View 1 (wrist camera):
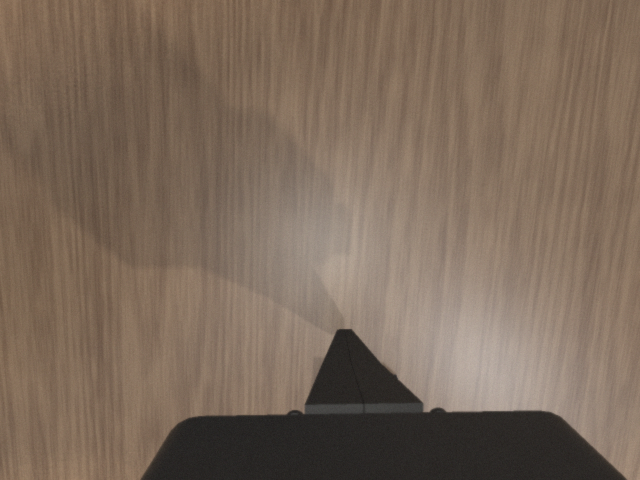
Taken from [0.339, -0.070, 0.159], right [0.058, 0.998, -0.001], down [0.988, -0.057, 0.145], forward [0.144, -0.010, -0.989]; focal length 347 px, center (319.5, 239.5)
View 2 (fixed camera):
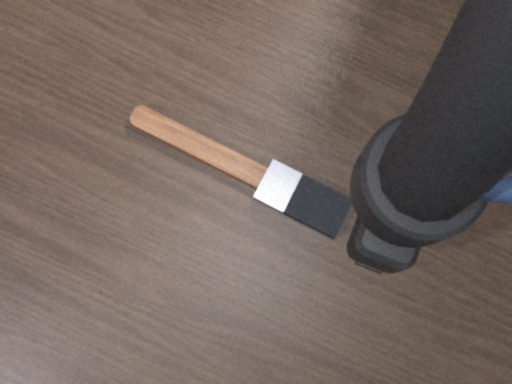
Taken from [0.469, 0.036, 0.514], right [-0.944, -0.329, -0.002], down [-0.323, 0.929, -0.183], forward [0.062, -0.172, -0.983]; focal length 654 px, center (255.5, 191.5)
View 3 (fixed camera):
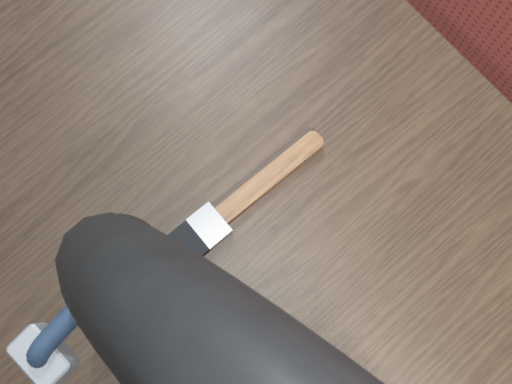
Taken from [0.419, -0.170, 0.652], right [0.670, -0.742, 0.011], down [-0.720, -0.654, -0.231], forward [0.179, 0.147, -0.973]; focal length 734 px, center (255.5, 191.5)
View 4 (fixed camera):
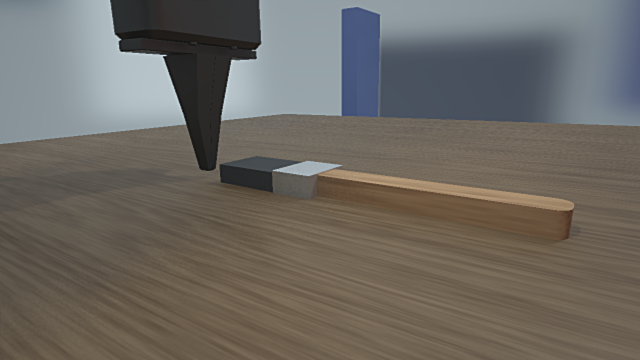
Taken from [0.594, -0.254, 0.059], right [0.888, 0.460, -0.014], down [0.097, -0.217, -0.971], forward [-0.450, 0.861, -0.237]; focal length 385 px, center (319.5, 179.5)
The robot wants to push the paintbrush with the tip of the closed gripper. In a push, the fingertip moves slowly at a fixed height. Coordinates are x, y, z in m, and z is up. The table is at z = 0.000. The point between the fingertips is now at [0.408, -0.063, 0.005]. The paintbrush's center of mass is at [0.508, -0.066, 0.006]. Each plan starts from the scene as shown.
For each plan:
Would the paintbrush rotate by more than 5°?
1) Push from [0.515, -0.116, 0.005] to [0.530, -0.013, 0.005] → Yes
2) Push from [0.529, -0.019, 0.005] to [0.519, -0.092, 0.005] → Yes
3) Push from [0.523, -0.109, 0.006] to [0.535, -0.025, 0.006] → Yes
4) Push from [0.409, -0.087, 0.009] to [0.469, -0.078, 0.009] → No
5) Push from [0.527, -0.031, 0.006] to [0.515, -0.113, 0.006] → Yes
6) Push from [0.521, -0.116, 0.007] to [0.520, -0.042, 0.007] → Yes
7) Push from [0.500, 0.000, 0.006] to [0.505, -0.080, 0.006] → Yes
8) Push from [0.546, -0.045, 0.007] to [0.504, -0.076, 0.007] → Yes
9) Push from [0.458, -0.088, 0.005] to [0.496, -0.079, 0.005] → No
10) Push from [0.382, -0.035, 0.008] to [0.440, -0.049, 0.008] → No
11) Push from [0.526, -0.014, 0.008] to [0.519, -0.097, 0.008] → Yes
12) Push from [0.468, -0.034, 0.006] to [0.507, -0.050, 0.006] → No
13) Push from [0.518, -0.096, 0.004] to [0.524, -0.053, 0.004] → Yes
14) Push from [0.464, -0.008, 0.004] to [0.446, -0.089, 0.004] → Yes
